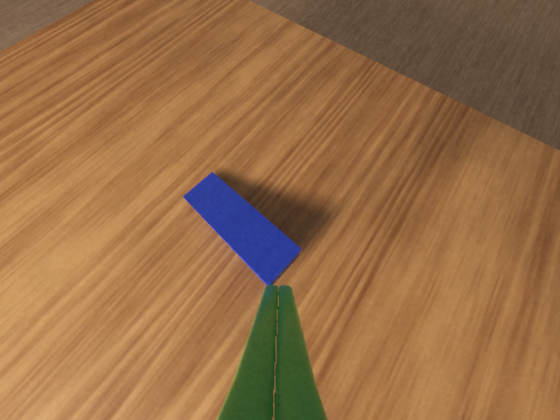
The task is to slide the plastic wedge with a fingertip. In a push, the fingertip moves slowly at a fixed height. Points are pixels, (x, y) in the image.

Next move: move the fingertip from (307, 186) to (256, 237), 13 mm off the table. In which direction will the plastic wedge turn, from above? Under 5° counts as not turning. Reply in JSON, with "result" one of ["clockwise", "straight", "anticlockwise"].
{"result": "clockwise"}
